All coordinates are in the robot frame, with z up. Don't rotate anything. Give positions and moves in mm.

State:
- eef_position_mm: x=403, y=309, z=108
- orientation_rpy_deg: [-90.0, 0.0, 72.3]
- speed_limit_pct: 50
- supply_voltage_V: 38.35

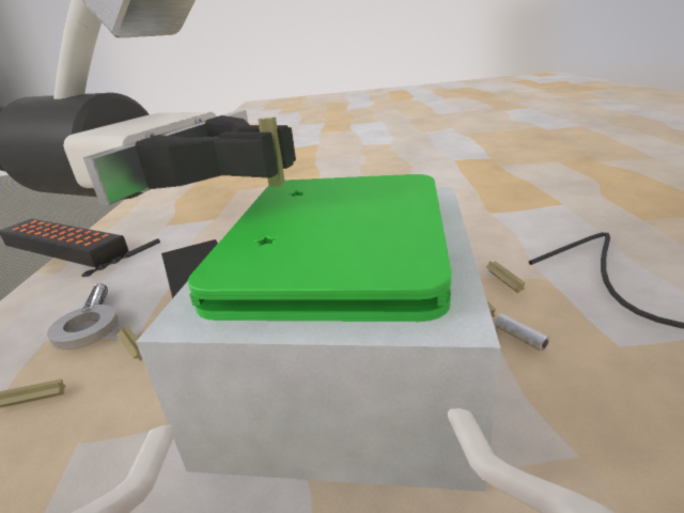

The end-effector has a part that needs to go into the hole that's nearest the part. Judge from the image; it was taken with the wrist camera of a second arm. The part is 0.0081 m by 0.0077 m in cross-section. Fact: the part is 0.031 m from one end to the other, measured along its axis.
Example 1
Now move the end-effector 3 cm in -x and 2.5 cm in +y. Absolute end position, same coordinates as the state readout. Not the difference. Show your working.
Now at x=403, y=309, z=108
Move by x=-30, y=25, z=0
x: 403 - 30 = 373
y: 309 + 25 = 334
z: 108 + 0 = 108
Answer: x=373, y=334, z=108
